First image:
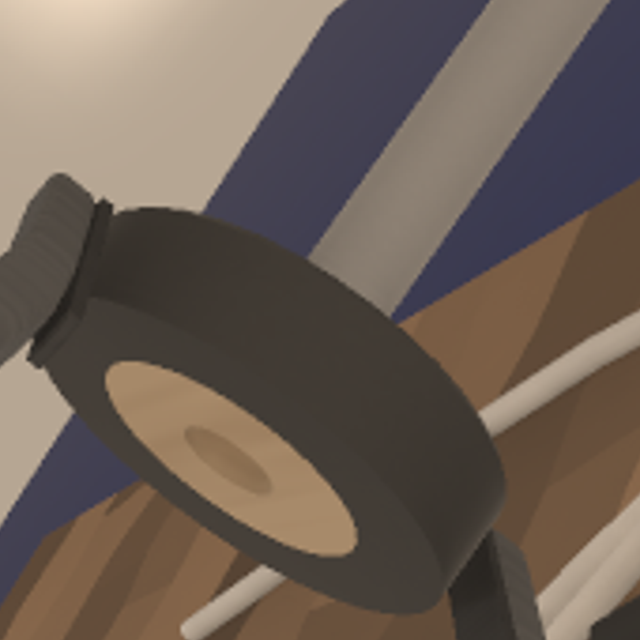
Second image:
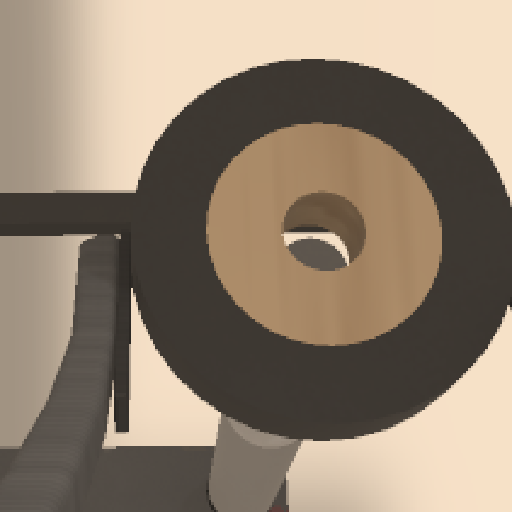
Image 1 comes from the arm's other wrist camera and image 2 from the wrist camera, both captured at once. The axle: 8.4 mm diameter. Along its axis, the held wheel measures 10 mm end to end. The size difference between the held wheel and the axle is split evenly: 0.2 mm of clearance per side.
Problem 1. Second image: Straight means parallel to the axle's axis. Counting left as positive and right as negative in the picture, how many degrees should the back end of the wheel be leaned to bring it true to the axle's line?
2°
